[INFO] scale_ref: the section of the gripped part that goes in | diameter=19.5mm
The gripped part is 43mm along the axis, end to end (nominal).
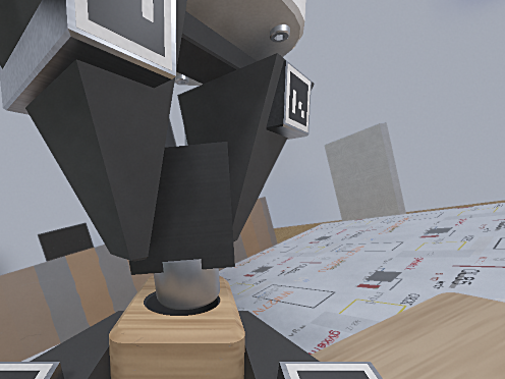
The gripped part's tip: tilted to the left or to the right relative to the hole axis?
Right
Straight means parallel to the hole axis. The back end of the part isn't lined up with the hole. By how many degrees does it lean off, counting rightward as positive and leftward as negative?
-5°
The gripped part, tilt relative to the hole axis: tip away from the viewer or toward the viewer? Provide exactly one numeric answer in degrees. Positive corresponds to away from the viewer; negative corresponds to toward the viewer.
6
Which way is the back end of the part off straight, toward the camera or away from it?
Toward the camera, by 6°.
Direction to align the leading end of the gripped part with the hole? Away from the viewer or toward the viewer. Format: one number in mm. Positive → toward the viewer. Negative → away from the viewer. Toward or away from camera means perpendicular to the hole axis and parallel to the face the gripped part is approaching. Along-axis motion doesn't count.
0.4
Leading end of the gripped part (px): (188, 293)
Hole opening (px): (182, 299)
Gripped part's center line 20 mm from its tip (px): (181, 230)
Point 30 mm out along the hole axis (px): (181, 200)
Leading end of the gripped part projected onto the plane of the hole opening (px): (188, 298)
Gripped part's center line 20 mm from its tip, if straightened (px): (188, 229)
